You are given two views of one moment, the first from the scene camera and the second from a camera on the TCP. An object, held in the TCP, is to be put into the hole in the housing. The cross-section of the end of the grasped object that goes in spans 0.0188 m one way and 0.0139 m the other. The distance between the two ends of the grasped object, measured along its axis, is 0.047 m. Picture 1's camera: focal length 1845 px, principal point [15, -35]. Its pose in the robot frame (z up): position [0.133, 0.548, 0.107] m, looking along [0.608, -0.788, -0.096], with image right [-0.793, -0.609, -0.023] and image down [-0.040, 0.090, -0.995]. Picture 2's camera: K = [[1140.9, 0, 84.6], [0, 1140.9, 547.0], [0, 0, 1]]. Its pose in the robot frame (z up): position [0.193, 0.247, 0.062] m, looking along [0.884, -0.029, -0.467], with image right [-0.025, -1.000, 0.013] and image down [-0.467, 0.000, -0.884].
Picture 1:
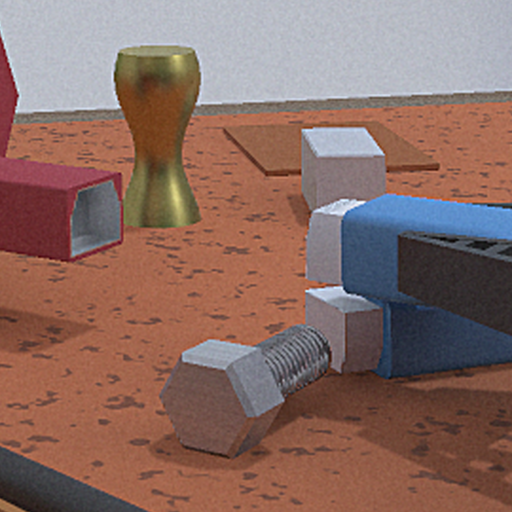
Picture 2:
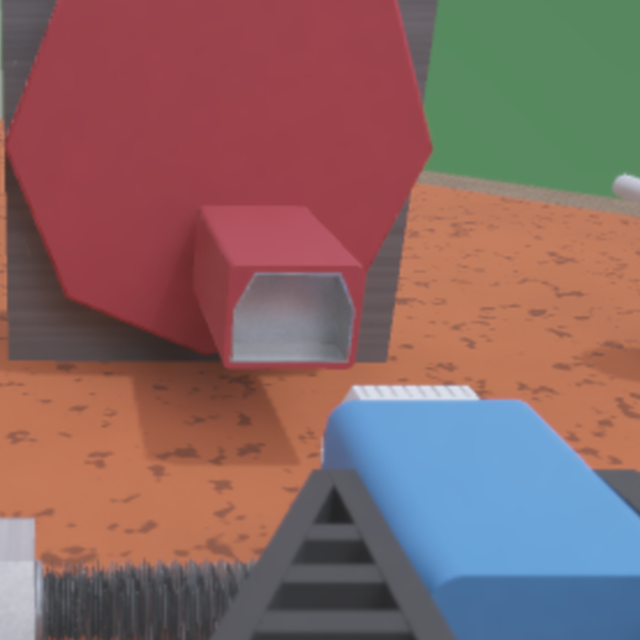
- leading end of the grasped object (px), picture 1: [327, 237]
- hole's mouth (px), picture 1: [95, 216]
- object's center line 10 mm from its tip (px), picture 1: [370, 243]
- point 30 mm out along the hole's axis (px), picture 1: [207, 233]
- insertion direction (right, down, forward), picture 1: [-0.79, -0.04, 0.61]
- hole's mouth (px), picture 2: [293, 318]
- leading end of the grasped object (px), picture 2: [401, 441]
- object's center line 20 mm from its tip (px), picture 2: [450, 516]
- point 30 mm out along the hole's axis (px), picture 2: [333, 380]
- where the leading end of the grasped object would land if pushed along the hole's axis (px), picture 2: [303, 302]
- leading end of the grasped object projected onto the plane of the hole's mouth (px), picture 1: [99, 204]

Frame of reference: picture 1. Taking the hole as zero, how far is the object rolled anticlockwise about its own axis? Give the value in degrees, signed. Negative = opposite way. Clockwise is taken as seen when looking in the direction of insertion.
1

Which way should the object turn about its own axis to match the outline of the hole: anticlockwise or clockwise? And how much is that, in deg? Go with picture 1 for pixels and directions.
1° clockwise

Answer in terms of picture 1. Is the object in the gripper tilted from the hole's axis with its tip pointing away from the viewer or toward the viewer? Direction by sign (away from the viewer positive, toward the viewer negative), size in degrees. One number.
2

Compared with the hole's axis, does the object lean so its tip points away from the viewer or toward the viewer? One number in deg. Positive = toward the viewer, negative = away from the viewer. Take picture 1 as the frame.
-2

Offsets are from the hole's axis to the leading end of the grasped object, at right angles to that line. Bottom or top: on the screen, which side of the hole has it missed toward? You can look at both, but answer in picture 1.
top

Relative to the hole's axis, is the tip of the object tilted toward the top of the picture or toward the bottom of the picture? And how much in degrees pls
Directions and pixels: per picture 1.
0°

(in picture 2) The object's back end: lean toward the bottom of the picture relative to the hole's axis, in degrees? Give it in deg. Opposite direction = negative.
0

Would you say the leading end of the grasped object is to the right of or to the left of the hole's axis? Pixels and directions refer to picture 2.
right
